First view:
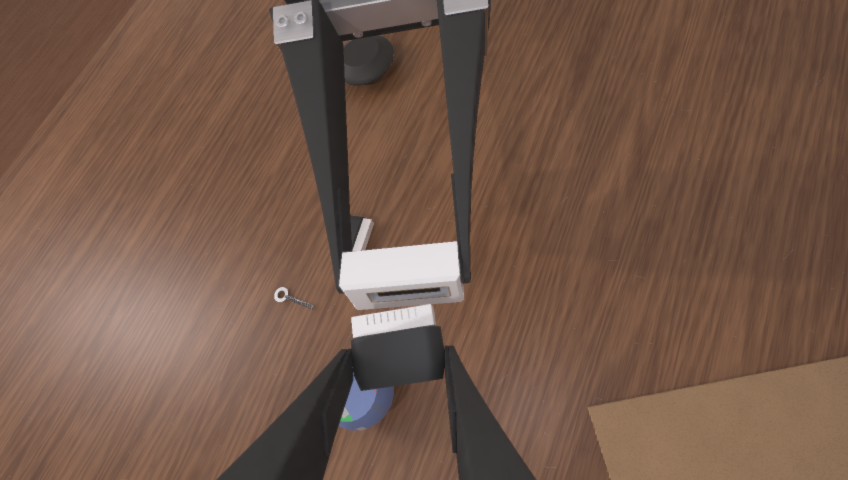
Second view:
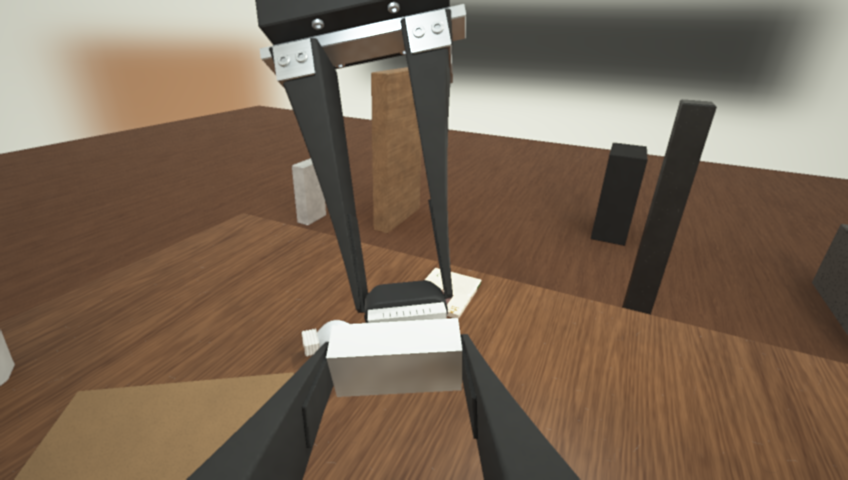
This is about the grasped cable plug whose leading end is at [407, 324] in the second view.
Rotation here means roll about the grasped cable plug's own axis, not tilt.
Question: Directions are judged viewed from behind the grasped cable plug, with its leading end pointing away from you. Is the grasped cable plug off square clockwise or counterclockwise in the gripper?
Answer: Counterclockwise

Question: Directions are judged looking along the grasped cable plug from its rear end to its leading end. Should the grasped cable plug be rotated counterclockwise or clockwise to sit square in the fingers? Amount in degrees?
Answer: 7° clockwise

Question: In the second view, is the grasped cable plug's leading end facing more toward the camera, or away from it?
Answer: Toward
